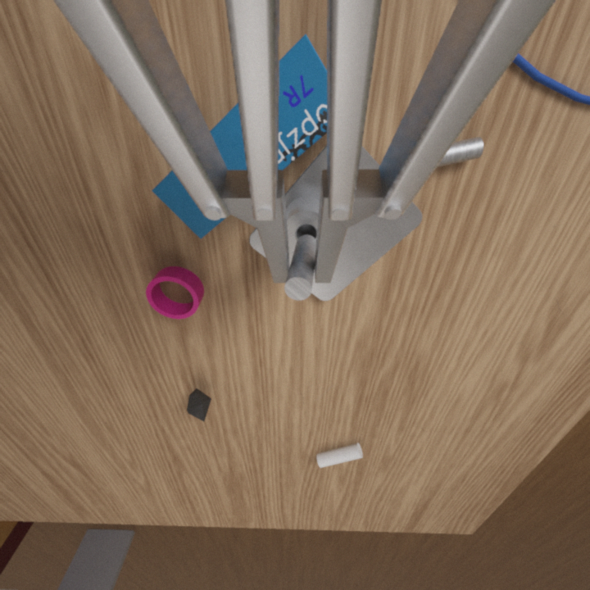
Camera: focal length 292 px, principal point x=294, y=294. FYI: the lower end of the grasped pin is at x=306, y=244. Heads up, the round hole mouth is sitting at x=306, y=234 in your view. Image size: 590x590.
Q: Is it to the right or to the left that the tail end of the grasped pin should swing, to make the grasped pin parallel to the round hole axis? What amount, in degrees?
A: right, 5°
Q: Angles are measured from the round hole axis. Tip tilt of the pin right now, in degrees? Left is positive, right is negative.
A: -5°
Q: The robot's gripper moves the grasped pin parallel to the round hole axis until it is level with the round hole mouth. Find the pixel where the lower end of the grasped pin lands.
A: x=306, y=234
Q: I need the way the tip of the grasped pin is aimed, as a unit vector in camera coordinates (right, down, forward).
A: [0.12, -0.56, 0.82]
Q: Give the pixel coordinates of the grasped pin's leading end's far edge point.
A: x=307, y=254
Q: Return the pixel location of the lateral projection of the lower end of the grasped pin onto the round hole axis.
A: x=306, y=244
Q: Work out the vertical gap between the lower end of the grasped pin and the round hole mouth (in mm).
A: 13.3 mm
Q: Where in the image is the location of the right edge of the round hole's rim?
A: x=316, y=234
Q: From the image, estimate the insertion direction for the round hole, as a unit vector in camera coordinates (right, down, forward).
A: [0.02, -0.56, 0.83]
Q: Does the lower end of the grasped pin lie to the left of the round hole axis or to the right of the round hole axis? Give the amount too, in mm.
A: 0.0 mm
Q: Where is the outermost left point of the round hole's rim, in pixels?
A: x=296, y=235
